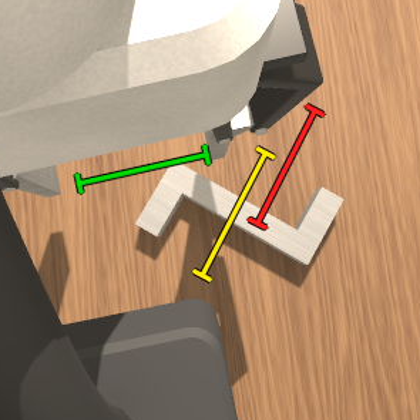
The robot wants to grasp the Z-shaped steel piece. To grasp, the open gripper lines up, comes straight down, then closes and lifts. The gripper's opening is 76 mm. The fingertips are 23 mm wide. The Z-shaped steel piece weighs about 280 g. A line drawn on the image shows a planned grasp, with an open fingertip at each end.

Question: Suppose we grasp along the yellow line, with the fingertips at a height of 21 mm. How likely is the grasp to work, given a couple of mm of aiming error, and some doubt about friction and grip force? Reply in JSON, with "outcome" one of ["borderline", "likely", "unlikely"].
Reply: {"outcome": "unlikely"}
